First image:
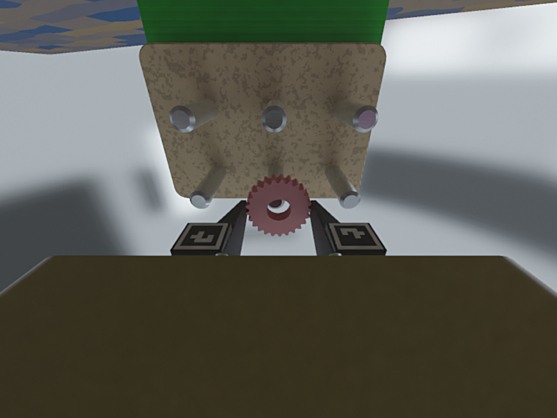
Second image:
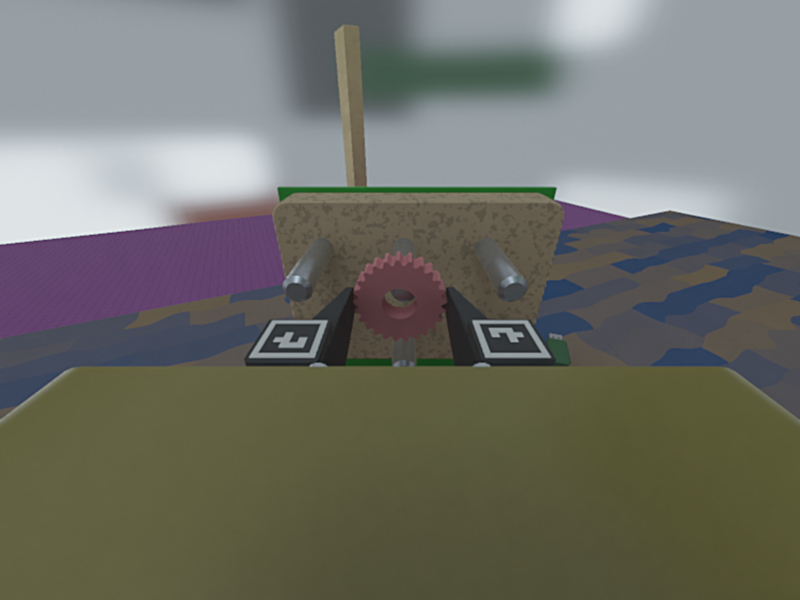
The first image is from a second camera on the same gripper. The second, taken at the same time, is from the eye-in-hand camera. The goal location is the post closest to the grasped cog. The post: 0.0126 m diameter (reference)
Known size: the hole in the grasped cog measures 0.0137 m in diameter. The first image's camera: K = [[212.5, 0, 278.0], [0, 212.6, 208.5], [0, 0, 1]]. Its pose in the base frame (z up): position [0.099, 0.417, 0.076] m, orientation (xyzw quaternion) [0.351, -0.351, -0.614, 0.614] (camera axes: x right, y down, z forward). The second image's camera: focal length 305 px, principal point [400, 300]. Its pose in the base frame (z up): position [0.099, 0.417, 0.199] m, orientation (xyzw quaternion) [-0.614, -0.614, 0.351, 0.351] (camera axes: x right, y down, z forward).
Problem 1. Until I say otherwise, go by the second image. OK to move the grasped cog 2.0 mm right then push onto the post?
No. Swing the grasped cog's rear end 3 deg right, pivoting on its leading end. Then make that move, and push it straight on.
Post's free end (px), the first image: [274, 201]
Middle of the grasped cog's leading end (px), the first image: [278, 202]
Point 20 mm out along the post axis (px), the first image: [274, 220]
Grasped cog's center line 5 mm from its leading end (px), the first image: [278, 207]
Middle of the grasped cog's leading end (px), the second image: [400, 293]
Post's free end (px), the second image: [405, 291]
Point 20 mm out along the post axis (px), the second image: [406, 318]
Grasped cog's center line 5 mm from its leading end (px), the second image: [399, 299]
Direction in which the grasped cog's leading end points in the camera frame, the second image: [0.04, -0.51, 0.86]
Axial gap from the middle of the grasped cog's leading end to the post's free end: 1.5 mm
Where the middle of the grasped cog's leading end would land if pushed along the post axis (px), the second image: [400, 291]
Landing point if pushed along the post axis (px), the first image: [278, 201]
